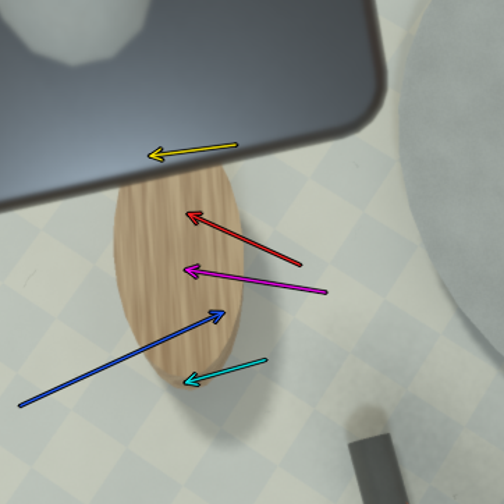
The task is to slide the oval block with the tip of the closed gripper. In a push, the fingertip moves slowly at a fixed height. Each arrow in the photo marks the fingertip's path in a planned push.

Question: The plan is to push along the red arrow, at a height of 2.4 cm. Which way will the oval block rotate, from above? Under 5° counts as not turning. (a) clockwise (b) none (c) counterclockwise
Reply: c
